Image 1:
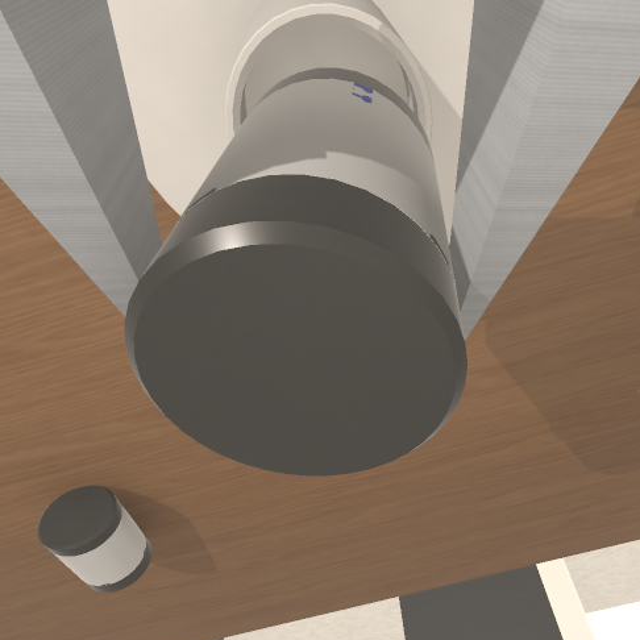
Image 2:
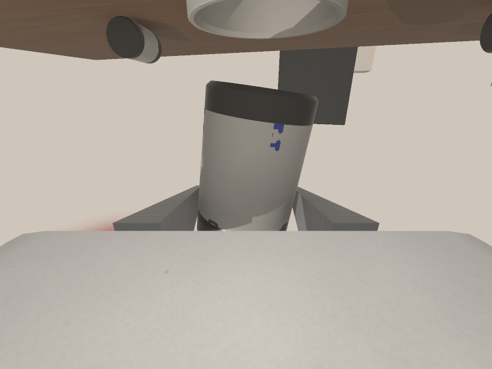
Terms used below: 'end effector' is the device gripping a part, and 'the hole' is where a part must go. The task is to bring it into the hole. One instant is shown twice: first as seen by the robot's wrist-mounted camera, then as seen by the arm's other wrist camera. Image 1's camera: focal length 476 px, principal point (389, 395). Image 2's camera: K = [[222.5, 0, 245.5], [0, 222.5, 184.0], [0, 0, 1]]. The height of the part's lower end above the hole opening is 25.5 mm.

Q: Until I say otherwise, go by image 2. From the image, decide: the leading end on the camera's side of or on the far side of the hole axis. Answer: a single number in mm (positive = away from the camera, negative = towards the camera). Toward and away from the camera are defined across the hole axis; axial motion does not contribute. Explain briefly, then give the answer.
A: Image 2: leading end at (262, 88), hole at (265, 23)
Image 1: leading end at (338, 180), hole at (332, 134)
Let g be the gap along the axis, d the offset away from image 2's camera, and s the offset to the right in image 2
s ≈ -0.2 mm
In image 2 it looks 25.7 mm out along the axis: 0.97 g + 0.23 d = 25.7
In image 1 it looks 11.2 mm out along the axis: 0.31 g + 0.95 d + 0.08 s = 11.2
Solving: g = 25.7 mm, d = 3.4 mm
So: 3.4

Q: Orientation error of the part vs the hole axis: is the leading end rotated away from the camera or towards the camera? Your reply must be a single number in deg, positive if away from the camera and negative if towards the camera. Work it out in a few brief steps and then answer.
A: Leading end at (262, 88)
50 mm back along its center line: (248, 183)
If it were straight, that would be at (260, 184)
The difference has a component of 0.4 px towards the camera
At about 0.68 px/mm, that's 0.4 / 0.68 = 0.6 mm
Its rear end leans asin(0.6 / 50) = 1° that way, so its leading end points away from the camera
So: 1

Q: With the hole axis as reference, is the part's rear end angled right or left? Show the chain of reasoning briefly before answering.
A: Leading end at (262, 88)
50 mm back along its center line: (248, 183)
If it were straight, that would be at (260, 184)
The difference has a component of 12.1 px left
At about 1.76 px/mm, that's 12.1 / 1.76 = 6.9 mm
Its rear end leans asin(6.9 / 50) = 8° that way, so its leading end points right
So: Left
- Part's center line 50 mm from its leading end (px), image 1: (320, 277)
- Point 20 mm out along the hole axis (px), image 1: (336, 159)
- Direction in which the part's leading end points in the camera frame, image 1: [0.00, -0.72, 0.69]
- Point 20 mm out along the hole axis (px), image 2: (263, 75)
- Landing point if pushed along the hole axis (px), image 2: (264, 25)
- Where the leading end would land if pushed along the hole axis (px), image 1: (332, 146)
